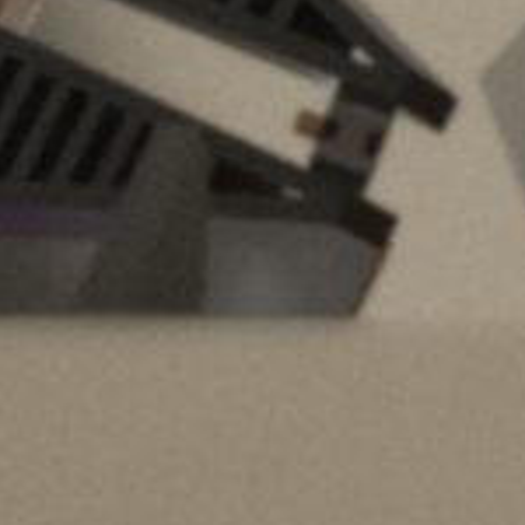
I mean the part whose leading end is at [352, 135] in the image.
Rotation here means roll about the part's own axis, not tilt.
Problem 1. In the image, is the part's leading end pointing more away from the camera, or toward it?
toward
